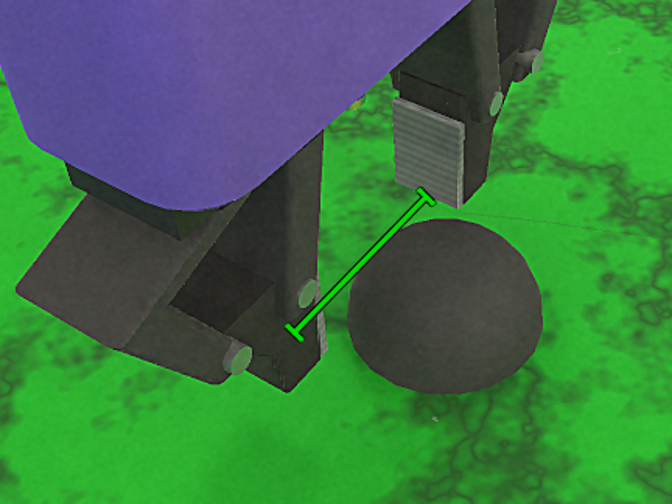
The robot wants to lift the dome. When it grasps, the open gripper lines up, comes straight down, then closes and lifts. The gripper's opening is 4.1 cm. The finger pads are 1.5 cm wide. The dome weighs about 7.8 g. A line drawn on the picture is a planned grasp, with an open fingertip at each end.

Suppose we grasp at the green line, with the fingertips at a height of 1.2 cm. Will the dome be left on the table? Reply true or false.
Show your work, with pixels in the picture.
Open fingertips: (294, 332) and (426, 196)
Way in: clear.
The fingers overlap it by 0.5 cm from their tips.
They meet a corner or a slope.
That's too steep for friction to hold.
Answer: true
